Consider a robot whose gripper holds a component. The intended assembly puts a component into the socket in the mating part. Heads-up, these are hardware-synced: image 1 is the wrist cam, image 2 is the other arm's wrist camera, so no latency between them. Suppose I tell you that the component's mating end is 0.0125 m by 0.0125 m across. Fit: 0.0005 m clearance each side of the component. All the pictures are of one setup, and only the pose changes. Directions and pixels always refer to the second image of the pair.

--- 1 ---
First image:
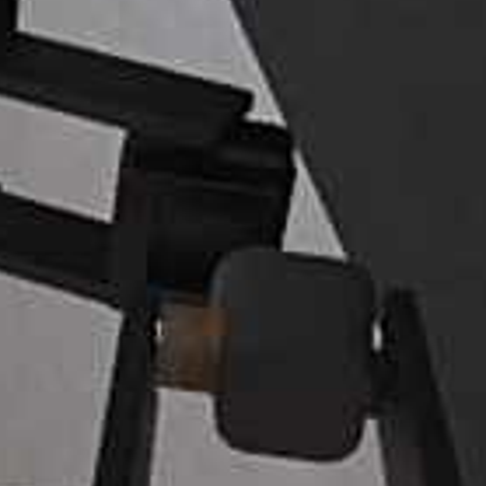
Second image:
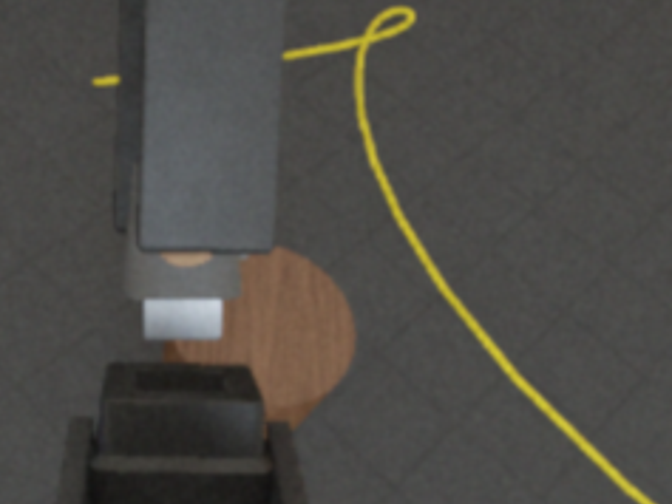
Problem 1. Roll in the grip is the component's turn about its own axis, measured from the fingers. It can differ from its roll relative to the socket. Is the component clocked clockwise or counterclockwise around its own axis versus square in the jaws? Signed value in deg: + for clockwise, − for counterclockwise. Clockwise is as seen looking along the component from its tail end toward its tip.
7
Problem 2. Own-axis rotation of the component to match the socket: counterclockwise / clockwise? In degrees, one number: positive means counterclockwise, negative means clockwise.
-2
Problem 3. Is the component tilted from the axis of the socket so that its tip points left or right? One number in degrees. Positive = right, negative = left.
1
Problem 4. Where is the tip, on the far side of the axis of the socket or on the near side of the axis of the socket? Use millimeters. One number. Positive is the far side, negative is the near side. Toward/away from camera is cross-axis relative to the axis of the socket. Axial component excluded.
14
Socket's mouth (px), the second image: (180, 380)
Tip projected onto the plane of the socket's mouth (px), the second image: (179, 359)
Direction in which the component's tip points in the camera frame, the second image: [0.00, 0.99, 0.16]

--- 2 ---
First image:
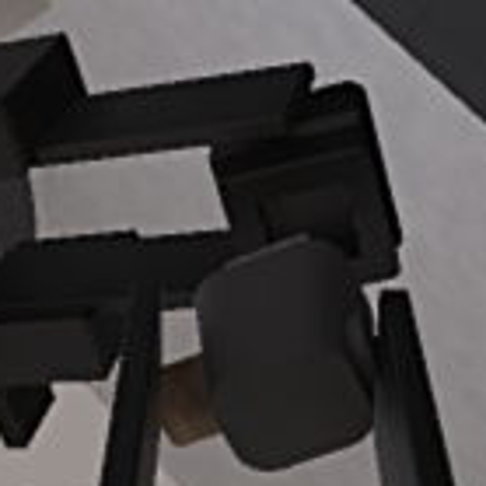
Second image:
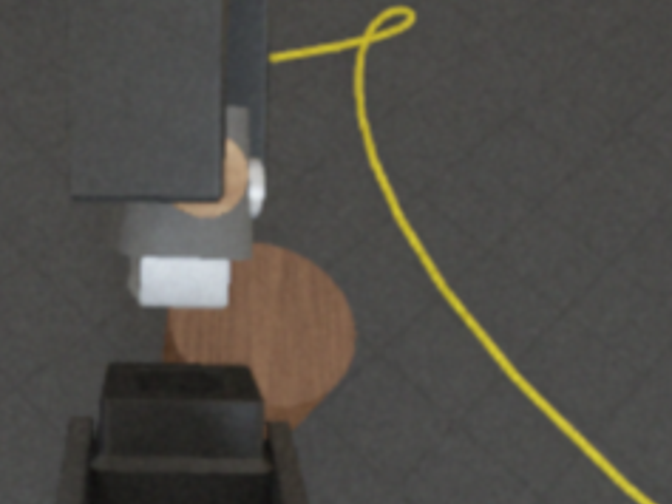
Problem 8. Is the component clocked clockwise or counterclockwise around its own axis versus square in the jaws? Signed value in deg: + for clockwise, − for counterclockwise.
-25
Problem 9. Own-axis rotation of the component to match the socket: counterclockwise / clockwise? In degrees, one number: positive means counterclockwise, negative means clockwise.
-9
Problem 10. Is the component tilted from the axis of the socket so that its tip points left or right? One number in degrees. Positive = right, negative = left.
-2
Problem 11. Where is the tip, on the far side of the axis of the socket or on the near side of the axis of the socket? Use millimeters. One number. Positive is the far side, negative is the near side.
-5
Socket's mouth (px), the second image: (180, 380)
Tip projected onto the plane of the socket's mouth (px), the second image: (173, 387)
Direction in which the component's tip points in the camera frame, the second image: [-0.05, 0.99, 0.15]

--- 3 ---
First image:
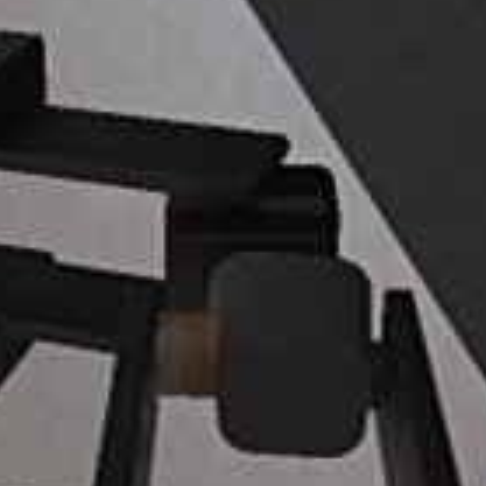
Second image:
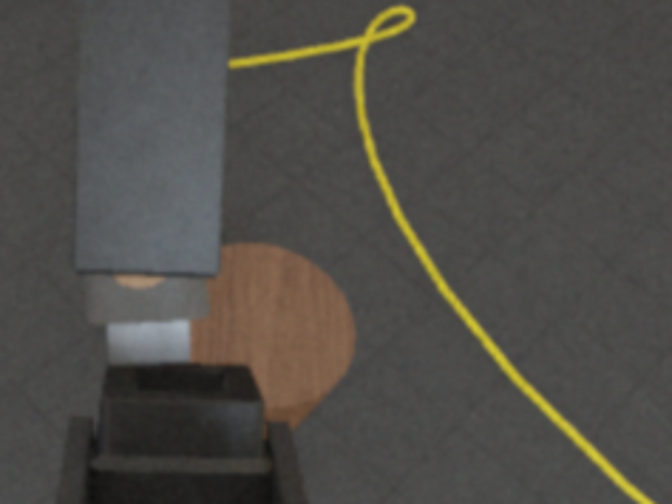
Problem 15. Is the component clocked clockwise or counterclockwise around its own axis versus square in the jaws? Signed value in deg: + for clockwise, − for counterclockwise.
2
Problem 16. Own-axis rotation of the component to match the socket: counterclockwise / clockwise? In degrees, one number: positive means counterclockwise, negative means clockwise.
2
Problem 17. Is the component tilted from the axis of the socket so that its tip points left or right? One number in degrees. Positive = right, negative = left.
4
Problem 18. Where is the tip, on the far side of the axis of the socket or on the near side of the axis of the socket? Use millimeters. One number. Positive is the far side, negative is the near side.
5
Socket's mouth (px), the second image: (180, 380)
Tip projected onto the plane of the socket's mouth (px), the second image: (151, 371)
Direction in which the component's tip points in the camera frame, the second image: [0.06, 0.99, 0.16]

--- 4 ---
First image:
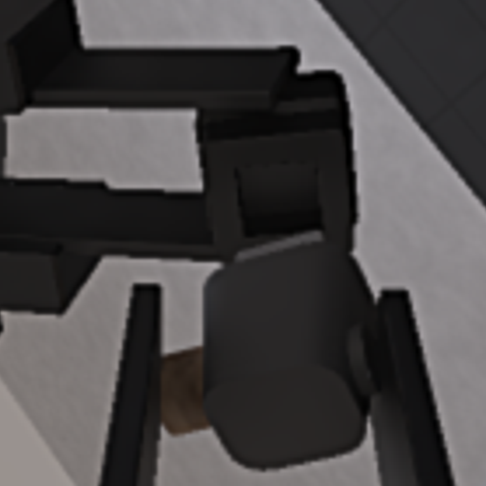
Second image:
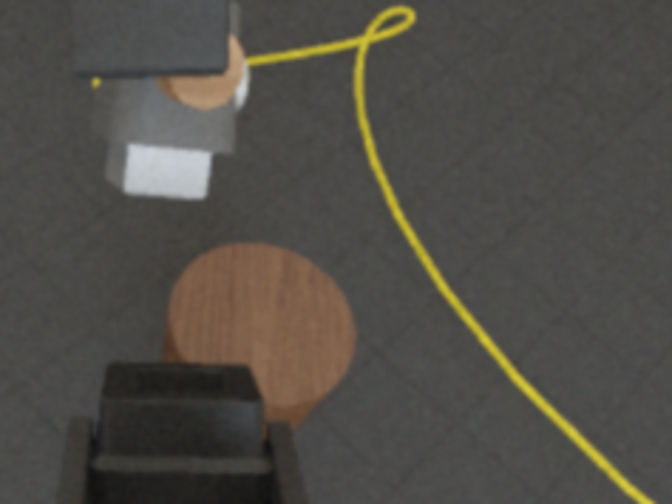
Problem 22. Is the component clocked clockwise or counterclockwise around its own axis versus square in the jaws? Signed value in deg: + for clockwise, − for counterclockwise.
-24
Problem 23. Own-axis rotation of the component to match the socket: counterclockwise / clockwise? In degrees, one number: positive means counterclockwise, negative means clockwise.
-16
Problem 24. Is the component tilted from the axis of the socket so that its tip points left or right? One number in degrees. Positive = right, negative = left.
-6
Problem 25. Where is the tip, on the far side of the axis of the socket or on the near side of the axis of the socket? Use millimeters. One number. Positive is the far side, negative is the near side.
2
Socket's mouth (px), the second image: (180, 380)
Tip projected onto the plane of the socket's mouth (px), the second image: (150, 376)
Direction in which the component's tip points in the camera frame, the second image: [-0.12, 0.96, 0.24]
